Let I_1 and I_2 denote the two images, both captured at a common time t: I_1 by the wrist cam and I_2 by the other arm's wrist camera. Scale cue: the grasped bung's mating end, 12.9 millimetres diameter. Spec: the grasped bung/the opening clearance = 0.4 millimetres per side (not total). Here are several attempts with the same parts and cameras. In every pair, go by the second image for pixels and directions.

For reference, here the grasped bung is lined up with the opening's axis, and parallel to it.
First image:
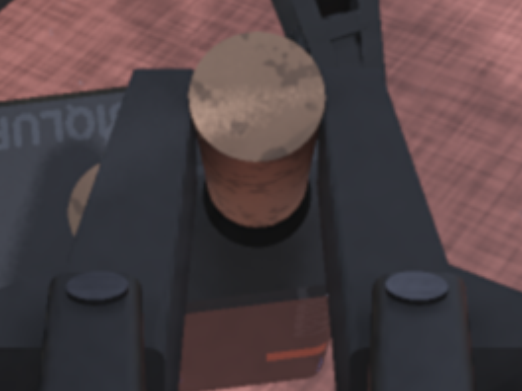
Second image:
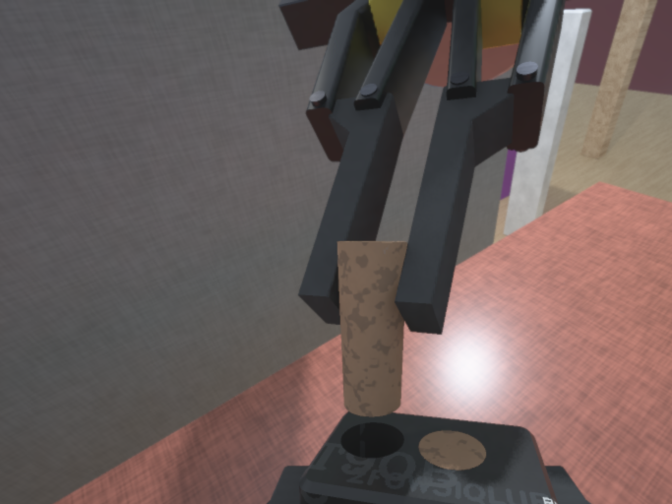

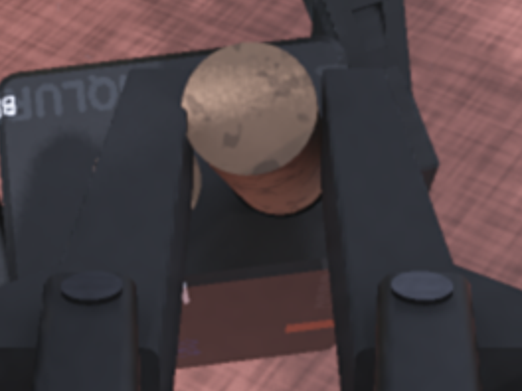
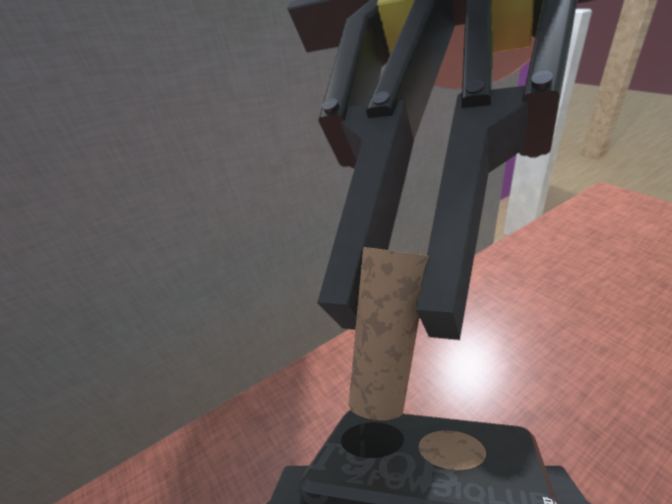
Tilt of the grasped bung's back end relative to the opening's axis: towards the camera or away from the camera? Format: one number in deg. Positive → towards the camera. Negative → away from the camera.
-1.5

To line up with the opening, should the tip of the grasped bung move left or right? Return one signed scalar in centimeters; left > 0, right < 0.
0.08

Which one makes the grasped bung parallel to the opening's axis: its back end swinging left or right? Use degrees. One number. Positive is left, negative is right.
7.1

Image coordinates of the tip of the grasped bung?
(376, 406)

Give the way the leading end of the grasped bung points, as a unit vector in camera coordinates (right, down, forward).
[-0.13, 0.98, 0.14]

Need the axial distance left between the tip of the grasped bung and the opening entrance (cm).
0.67

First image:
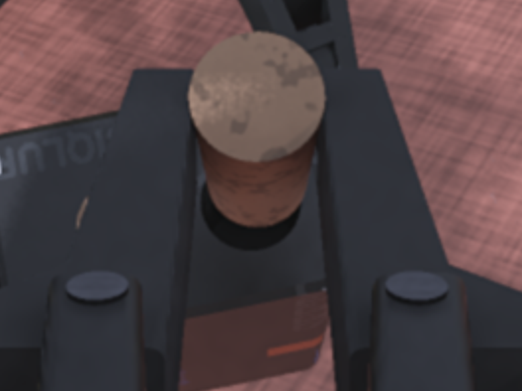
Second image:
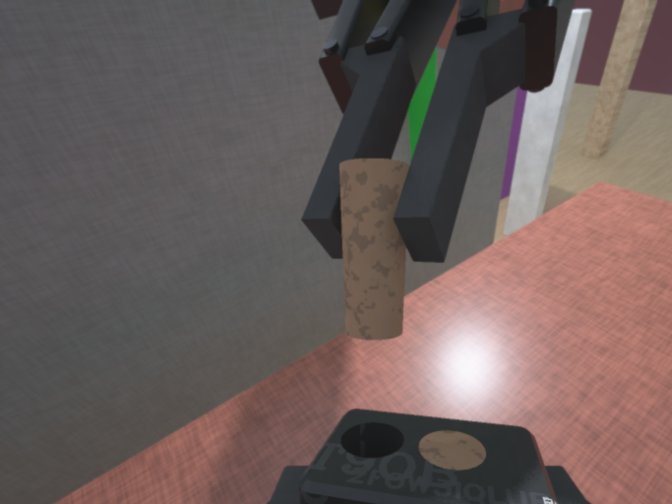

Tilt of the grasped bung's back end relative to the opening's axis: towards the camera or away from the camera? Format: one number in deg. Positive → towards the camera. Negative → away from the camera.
0.0

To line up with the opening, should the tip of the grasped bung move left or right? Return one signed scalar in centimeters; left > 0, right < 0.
0.04

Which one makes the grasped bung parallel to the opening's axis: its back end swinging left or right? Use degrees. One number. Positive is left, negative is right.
0.1

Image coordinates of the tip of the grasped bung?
(374, 332)

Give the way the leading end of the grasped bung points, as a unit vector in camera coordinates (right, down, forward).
[-0.01, 0.99, 0.17]

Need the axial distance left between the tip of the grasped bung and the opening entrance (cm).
2.31
